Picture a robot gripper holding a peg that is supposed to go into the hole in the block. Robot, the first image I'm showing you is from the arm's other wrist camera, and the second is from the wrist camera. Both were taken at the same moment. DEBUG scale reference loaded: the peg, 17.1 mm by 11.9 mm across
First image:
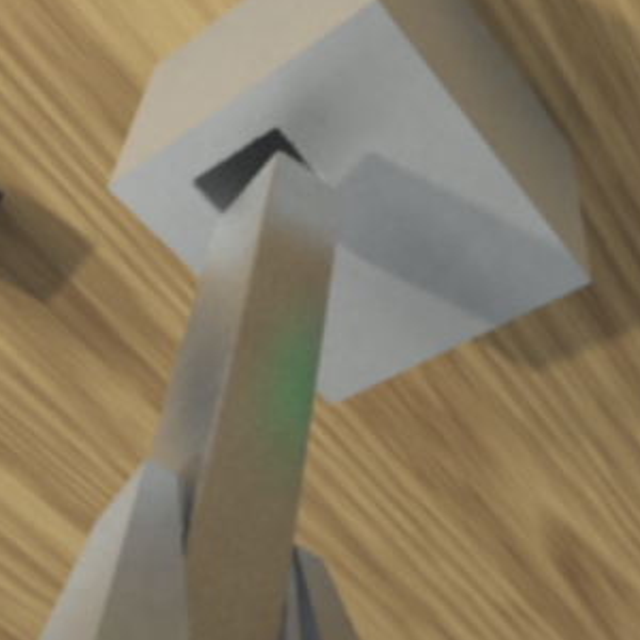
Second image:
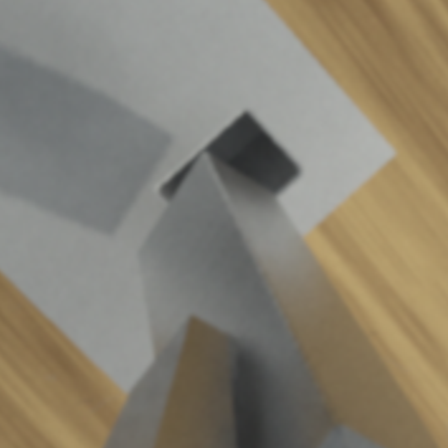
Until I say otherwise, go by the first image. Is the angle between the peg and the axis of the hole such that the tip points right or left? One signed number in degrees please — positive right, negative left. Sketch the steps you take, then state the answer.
Tip at (278, 207)
50 mm back along its center line: (224, 455)
If it were straight, that would be at (230, 460)
The difference has a component of 7.2 px left
At about 8.7 px/mm, that's 7.2 / 8.7 = 0.8 mm
Its tail end leans asin(0.8 / 50) = 1° that way, so its tip points right
Answer: 1
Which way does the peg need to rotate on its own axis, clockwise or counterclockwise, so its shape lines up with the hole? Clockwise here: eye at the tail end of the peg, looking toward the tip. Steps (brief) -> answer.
Across its tip, its midline runs from (250, 188) to (307, 226)
Matched to the hole, that would run from (256, 182) to (300, 231)
So it's rolled about 15° counterclockwise
Answer: clockwise
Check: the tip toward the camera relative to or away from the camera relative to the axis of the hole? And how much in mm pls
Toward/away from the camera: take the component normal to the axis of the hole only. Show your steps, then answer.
The first image: tip at (278, 207), hole at (258, 183)
The second image: tip at (205, 224), hole at (229, 181)
Let g be the gap along the axis, d the offset away from the first image's camera, and s the offset to the right in the first image
s ≈ 3.9 mm
In the first image it looks 2.8 mm out along the axis: 0.57 g + 0.82 d - 0.02 s = 2.8
In the second image it looks 3.8 mm out along the axis: 0.23 g - 0.81 d - 0.53 s = 3.8
Solving: g = 11.0 mm, d = -4.1 mm
Answer: 4.1 mm toward
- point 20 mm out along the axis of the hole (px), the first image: (240, 261)
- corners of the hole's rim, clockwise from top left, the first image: (192, 183), (275, 127), (325, 183), (241, 234)
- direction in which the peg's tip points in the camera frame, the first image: [0.14, -0.68, 0.72]
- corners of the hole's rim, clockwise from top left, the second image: (155, 190), (246, 109), (302, 171), (213, 251)
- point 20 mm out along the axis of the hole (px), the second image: (245, 212)
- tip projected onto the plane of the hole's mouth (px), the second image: (199, 205)
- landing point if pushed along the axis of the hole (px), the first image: (286, 166)
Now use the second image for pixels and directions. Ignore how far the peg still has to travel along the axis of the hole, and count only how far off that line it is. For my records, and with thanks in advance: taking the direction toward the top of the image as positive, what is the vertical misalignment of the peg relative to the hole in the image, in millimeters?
-3.5 mm
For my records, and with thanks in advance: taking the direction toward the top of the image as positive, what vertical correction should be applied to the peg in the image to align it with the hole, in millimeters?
+3.5 mm
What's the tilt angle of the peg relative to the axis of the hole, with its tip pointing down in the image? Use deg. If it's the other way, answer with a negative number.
-1
